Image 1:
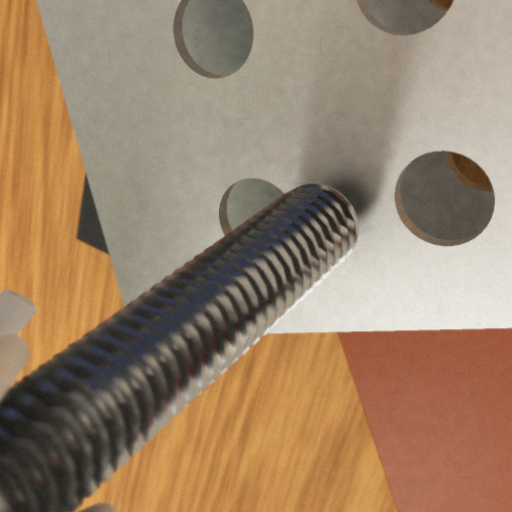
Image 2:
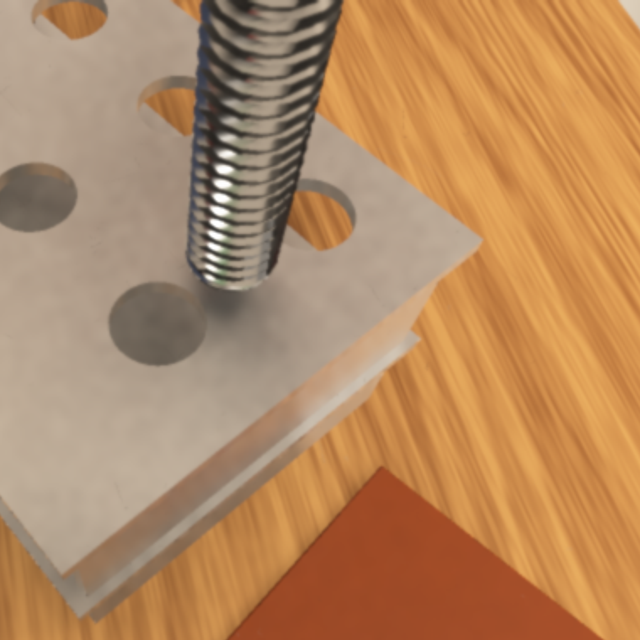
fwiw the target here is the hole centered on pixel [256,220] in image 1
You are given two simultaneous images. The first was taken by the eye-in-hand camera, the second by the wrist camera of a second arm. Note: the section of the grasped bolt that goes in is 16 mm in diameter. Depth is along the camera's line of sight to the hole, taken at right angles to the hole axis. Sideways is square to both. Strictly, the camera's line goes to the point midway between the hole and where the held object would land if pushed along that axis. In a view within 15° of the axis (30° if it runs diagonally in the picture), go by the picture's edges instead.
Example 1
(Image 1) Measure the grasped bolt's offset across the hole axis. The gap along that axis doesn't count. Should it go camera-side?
No.
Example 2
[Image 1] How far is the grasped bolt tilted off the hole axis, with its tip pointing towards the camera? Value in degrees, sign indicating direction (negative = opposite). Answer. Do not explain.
3
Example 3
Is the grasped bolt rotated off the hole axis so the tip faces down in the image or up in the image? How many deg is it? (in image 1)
0 deg
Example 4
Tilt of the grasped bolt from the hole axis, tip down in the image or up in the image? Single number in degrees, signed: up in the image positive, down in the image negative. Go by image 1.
0
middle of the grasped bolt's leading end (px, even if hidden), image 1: (319, 222)
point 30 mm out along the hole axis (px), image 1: (177, 274)
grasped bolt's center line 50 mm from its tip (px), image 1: (163, 349)
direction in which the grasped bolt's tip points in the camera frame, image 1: [0.55, -0.39, 0.74]
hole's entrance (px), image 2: (157, 322)
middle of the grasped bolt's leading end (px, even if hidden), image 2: (230, 254)
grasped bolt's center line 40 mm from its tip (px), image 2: (260, 67)
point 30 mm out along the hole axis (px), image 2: (161, 205)
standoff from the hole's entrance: 5.8 mm
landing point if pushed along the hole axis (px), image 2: (227, 274)
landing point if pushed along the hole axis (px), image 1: (332, 213)
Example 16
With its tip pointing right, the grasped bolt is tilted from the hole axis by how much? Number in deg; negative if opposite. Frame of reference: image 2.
1
